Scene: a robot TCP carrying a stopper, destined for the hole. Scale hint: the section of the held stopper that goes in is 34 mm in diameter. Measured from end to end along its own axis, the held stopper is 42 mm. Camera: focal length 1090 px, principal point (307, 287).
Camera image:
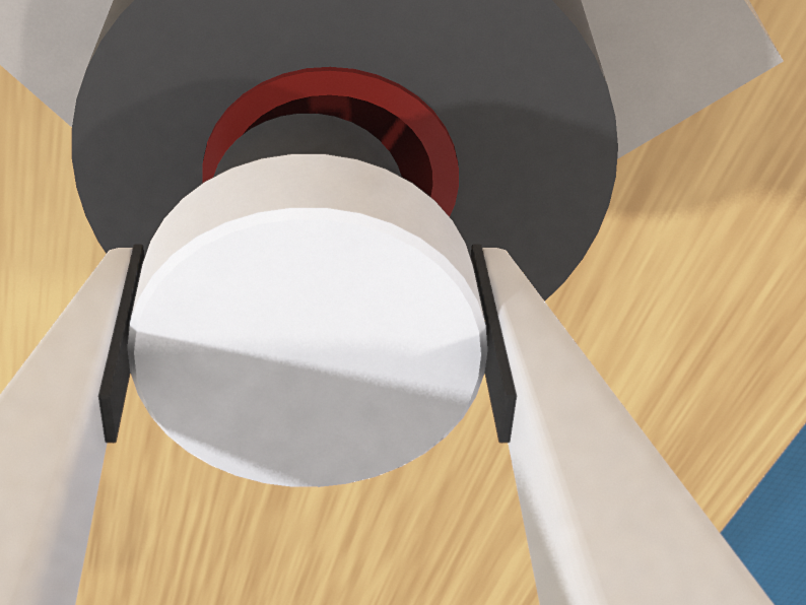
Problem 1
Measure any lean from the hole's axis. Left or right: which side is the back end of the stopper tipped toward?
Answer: Right
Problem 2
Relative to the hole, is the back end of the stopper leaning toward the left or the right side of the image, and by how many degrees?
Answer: Toward the right side, 2 degrees
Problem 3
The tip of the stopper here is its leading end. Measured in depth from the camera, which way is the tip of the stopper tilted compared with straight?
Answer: Away from the camera
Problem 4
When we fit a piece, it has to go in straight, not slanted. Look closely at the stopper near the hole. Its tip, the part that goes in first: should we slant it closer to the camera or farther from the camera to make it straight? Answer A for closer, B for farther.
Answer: A
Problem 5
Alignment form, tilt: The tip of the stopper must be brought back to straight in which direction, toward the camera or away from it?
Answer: The tip must be brought back 6° toward the camera.
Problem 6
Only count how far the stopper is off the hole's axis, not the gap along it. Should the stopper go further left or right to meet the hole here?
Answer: right
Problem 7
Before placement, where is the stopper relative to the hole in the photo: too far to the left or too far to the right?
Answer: It's too far to the left.
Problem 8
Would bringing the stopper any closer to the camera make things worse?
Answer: Yes
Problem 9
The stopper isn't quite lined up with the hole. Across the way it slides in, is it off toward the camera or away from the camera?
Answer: toward
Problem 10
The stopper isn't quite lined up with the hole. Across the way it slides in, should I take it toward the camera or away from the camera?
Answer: away
